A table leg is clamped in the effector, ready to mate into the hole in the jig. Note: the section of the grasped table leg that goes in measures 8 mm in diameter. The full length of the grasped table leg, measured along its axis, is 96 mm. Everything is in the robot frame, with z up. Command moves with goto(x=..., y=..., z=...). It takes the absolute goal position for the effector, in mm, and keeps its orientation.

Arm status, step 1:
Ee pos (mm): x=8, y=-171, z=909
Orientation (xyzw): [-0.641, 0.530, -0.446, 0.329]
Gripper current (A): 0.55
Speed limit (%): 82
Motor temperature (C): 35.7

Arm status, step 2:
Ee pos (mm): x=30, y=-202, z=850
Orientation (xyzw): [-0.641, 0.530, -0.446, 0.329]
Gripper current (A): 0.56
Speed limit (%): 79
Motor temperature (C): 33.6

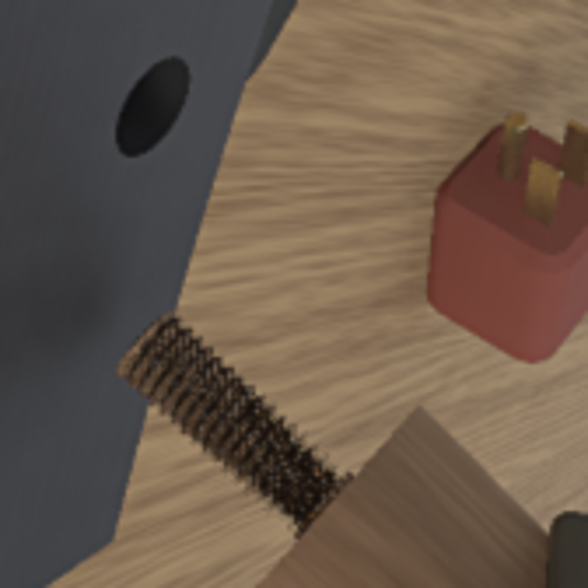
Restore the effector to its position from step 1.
goto(x=8, y=-171, z=909)
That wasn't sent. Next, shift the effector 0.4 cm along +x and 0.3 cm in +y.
goto(x=34, y=-199, z=850)
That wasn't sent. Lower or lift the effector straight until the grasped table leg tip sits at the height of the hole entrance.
goto(x=30, y=-202, z=846)
